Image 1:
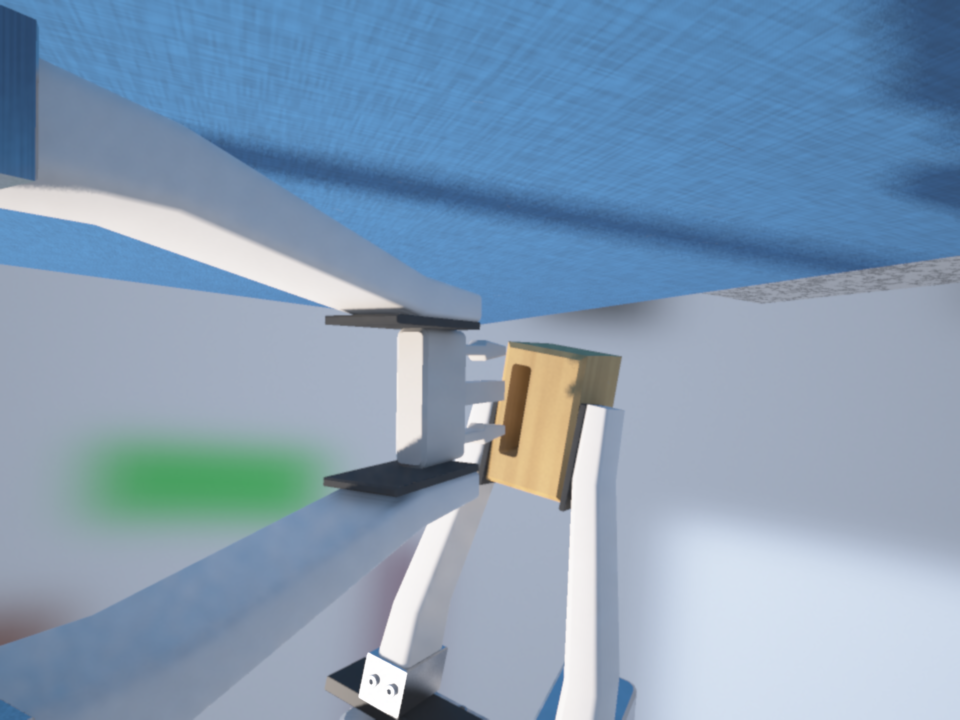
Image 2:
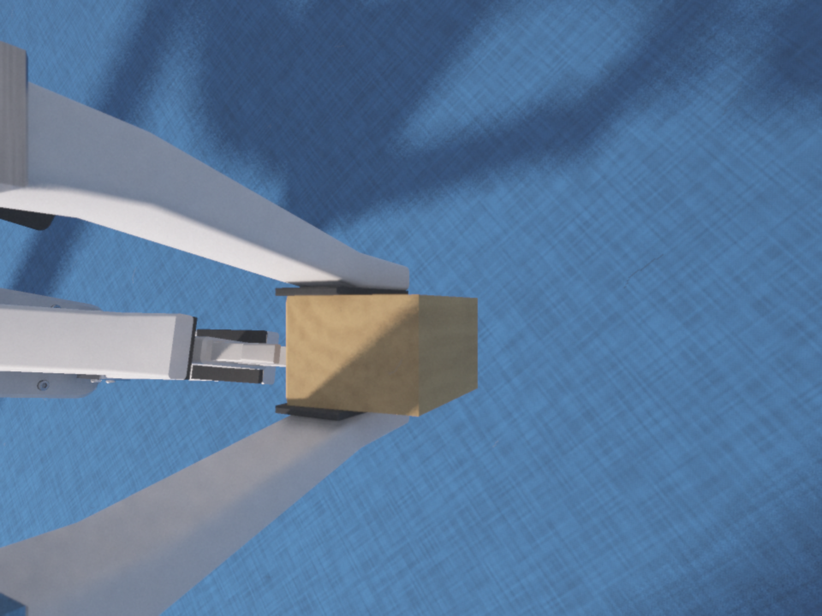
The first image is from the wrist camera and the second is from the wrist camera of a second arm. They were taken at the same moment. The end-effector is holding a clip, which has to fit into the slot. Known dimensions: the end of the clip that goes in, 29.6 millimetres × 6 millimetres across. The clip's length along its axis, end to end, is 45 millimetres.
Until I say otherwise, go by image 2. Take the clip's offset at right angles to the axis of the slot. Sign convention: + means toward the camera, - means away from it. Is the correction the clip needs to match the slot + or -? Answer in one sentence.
The correction is +.
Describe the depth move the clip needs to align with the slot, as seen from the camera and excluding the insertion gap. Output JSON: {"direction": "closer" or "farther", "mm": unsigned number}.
{"direction": "closer", "mm": 7.9}
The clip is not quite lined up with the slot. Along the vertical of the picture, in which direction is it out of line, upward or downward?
Upward
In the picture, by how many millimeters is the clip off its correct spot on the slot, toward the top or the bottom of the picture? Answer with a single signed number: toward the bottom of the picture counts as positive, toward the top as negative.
-2.5 mm
